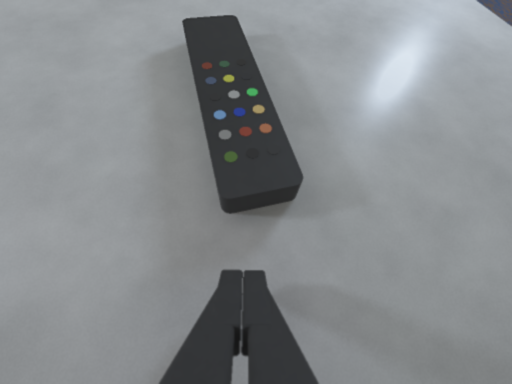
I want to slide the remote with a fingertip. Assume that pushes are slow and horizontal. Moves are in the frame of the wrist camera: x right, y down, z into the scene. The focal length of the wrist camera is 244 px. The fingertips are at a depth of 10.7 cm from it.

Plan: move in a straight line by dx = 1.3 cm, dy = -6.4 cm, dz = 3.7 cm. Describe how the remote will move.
It slides, and turns counterclockwise by about 5° (seen from above).
